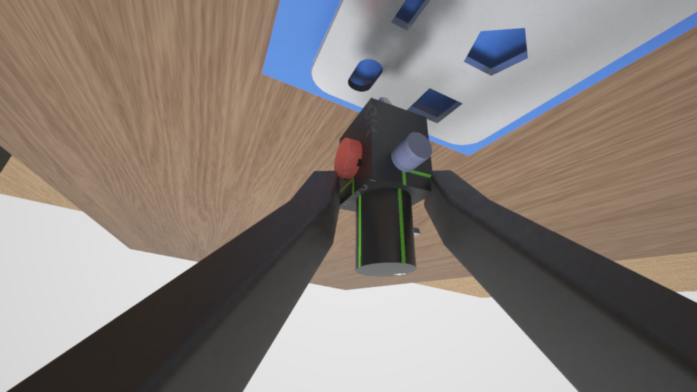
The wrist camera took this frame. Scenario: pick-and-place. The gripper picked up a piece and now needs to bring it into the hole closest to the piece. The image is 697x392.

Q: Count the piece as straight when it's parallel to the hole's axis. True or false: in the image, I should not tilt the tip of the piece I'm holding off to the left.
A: True

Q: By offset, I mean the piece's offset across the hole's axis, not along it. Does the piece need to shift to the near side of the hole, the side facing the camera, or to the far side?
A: near

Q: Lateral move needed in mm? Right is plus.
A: -7.0 mm

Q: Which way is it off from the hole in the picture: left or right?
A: Right

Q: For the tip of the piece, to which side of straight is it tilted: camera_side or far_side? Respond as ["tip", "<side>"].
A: ["tip", "far_side"]

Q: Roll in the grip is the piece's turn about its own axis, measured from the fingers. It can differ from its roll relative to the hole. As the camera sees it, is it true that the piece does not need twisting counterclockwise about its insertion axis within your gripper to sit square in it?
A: No

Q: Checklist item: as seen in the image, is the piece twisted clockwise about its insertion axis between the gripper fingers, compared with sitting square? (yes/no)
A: Yes

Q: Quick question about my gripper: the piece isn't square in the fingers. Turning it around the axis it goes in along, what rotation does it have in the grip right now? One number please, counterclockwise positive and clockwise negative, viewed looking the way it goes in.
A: -27.2°
